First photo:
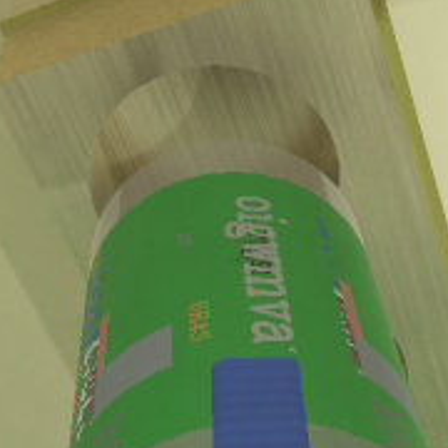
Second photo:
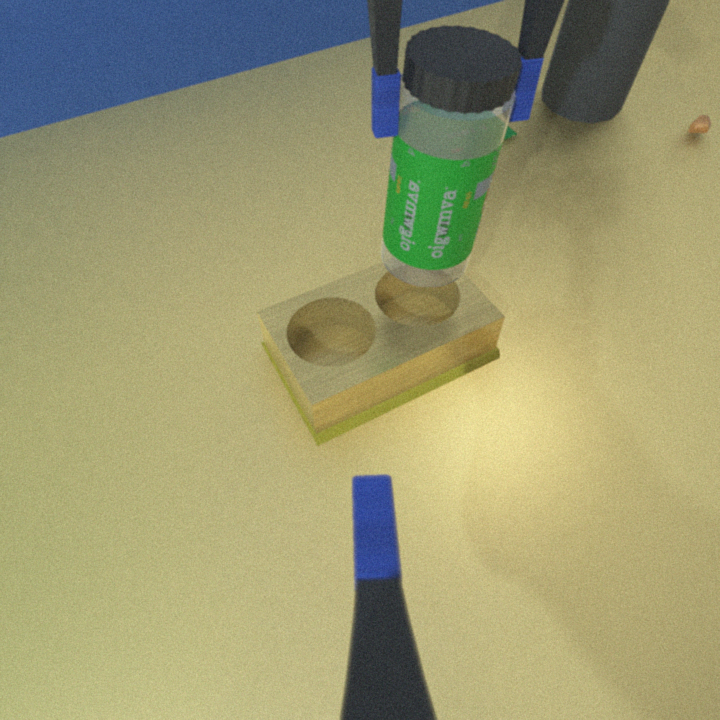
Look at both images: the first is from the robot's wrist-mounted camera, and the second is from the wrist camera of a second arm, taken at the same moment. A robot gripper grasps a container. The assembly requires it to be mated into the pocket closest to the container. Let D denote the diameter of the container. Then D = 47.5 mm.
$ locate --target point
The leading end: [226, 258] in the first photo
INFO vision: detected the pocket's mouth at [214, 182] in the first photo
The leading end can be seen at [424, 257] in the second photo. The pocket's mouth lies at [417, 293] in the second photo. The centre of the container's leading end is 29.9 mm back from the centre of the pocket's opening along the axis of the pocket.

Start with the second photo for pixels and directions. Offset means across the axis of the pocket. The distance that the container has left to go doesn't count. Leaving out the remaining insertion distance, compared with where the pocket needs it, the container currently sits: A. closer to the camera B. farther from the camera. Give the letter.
A
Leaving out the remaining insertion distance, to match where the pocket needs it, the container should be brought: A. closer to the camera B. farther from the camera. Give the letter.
B
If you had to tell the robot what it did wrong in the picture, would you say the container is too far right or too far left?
I'd say it's too far right.
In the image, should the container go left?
Yes
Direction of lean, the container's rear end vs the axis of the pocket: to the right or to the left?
Right
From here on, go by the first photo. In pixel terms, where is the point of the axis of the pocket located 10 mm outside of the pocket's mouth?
[215, 207]
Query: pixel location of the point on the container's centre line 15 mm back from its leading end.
[230, 303]
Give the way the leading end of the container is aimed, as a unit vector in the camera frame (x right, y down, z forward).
[-0.05, -0.50, 0.86]
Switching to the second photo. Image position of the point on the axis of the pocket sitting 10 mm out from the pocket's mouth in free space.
[418, 281]
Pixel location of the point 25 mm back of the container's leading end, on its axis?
[431, 221]
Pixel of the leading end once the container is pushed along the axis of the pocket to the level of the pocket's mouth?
[419, 295]
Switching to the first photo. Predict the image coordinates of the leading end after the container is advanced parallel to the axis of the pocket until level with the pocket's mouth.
[222, 177]
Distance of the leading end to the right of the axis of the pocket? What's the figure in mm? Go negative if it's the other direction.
1.6
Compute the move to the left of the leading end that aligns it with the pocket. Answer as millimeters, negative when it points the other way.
1.6
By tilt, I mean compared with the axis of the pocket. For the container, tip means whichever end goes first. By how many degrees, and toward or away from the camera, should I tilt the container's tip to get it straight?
3 degrees, toward the camera.
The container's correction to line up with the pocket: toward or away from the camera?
Away
